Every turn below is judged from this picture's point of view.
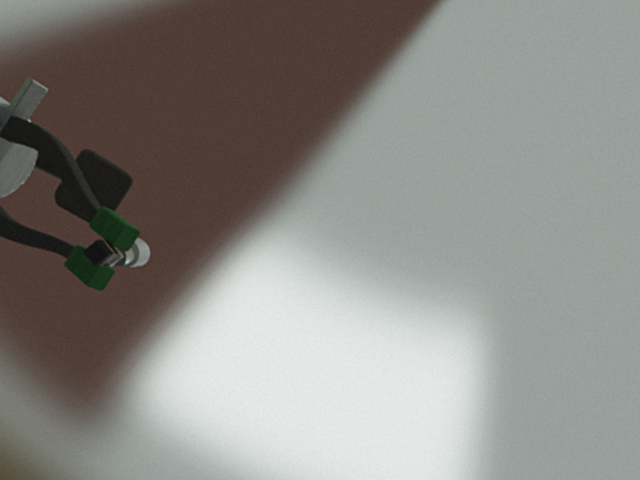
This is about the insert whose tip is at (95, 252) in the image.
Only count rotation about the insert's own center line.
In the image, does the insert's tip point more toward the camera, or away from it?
Toward
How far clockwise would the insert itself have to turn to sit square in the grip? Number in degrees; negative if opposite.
-18
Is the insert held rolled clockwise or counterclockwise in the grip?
Clockwise
